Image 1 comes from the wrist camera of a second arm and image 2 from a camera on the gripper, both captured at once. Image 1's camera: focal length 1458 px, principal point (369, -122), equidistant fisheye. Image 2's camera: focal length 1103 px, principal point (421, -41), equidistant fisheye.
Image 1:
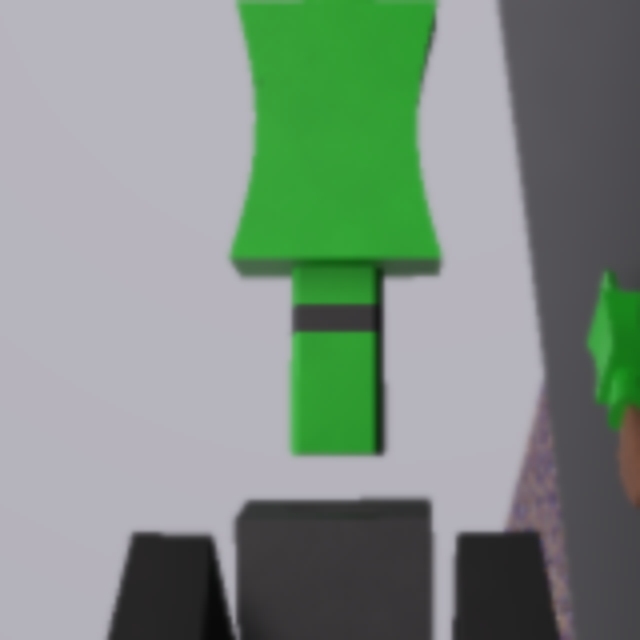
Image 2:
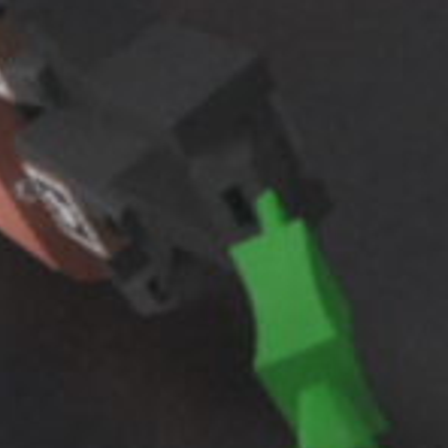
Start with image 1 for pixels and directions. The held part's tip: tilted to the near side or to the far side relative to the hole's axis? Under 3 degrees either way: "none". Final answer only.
Near side

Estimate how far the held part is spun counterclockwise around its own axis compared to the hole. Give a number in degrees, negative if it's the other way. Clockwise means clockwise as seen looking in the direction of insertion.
+1

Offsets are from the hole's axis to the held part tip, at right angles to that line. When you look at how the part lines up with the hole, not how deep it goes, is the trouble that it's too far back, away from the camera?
Yes

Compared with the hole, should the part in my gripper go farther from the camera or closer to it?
It should go closer to the camera.
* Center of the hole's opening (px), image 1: (336, 508)
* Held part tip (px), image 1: (337, 455)
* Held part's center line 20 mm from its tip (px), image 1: (337, 187)
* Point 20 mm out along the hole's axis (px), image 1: (331, 223)
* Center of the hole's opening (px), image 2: (239, 207)
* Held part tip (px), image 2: (273, 212)
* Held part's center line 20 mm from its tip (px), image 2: (300, 315)
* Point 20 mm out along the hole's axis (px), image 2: (232, 315)
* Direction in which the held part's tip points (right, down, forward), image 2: [-0.26, -0.37, 0.89]
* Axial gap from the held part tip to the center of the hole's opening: 3 mm
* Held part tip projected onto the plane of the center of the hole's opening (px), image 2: (273, 196)
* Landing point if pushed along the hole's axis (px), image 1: (338, 497)

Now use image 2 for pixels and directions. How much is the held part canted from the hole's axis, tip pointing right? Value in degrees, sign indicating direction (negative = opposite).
-9

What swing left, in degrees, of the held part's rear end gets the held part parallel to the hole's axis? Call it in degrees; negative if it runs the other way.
+9
